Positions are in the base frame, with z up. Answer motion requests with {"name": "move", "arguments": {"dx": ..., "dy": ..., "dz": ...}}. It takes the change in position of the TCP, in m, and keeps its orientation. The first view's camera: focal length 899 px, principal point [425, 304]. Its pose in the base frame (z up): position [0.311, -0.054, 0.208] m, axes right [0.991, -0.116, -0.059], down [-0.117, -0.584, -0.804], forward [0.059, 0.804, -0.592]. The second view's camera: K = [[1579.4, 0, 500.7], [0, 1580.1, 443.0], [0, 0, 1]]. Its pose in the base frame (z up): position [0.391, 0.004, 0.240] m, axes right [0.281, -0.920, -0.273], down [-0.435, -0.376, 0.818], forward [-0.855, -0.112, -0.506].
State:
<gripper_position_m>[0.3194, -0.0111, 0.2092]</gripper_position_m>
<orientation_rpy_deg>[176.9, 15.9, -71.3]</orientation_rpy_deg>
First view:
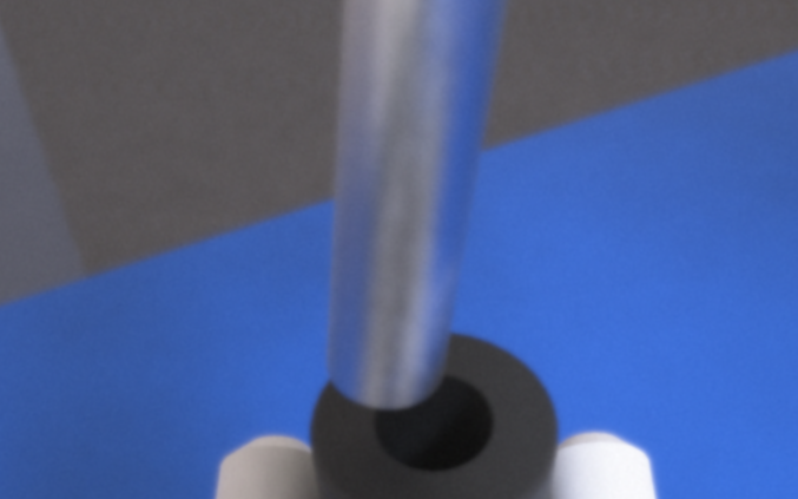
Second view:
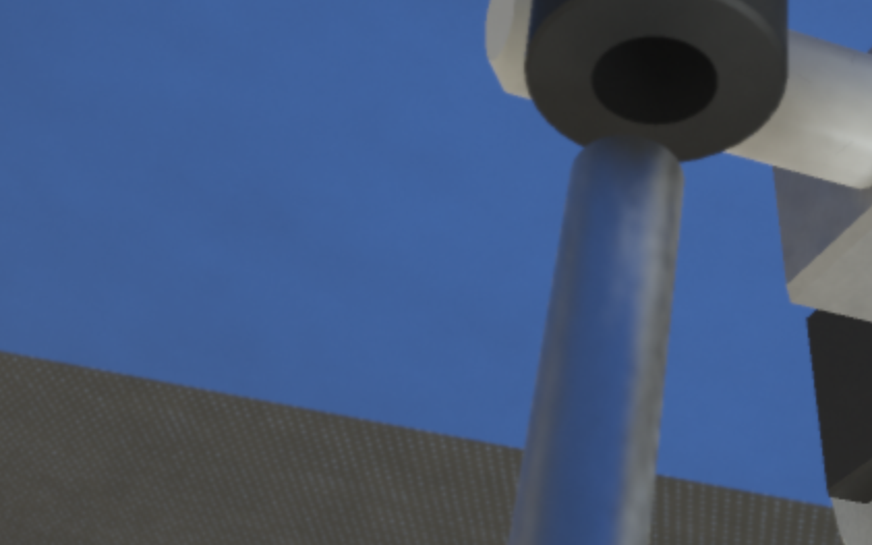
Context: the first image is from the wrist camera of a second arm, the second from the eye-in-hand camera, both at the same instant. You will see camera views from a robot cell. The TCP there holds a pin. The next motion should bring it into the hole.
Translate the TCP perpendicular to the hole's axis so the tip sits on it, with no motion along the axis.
{"name": "move", "arguments": {"dx": 0.0032, "dy": -0.0003, "dz": -0.0001}}

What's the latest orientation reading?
[176.9, 15.9, -71.3]
